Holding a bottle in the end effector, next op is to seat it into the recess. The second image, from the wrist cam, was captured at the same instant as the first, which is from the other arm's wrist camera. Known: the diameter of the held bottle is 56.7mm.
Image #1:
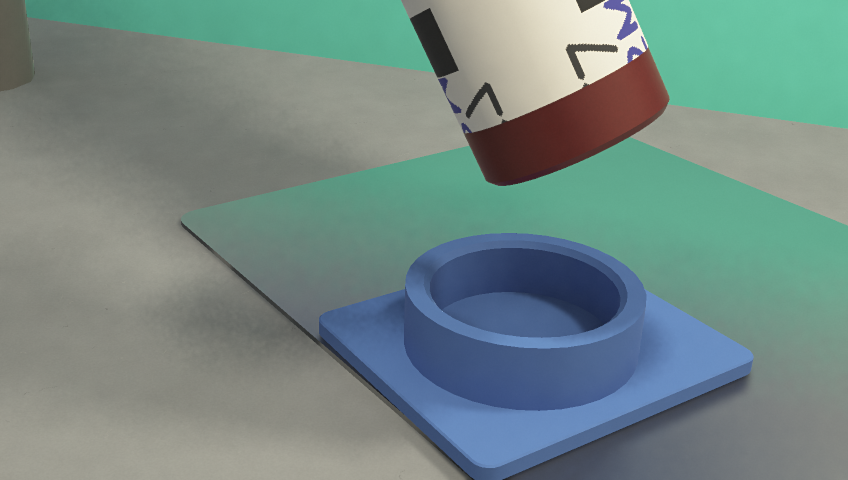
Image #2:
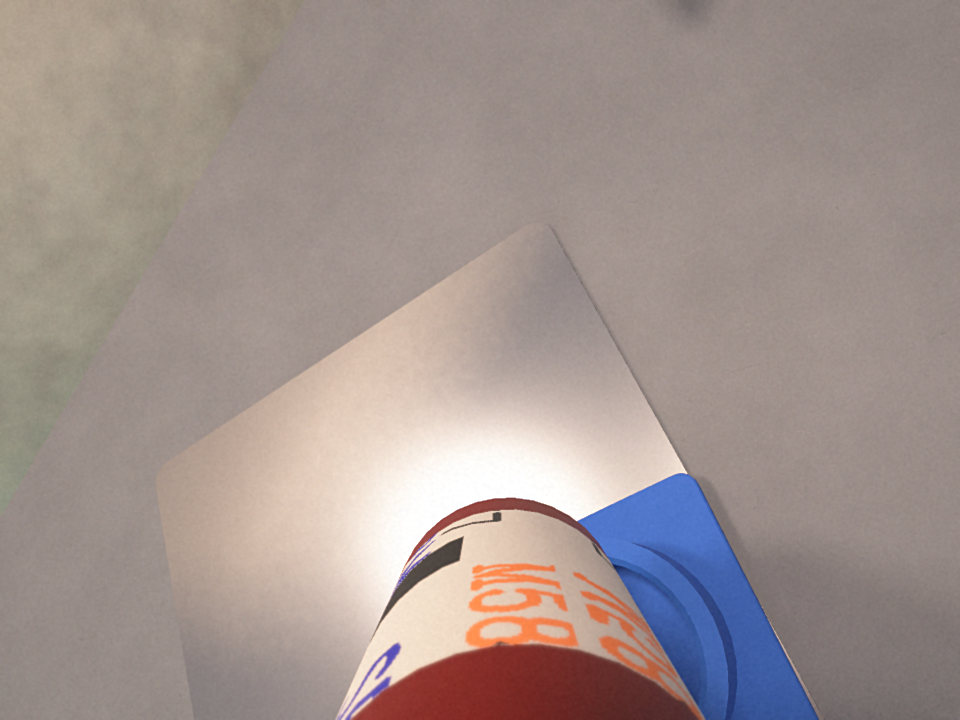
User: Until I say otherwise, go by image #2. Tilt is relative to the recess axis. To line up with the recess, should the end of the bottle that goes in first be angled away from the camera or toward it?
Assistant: toward
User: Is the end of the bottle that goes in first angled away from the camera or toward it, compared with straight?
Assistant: away
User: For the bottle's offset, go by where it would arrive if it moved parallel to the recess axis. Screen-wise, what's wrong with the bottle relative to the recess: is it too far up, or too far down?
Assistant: It's too far up on the screen.
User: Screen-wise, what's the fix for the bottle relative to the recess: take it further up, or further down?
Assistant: Take it further down on the screen.
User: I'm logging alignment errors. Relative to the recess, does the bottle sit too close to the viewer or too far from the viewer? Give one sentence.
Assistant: It sits too far from the viewer.
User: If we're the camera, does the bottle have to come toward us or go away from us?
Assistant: toward us
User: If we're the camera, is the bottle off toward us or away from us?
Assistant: away from us
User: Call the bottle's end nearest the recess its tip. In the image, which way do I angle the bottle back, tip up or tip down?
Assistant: Tip down
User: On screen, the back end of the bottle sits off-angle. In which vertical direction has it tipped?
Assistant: Down
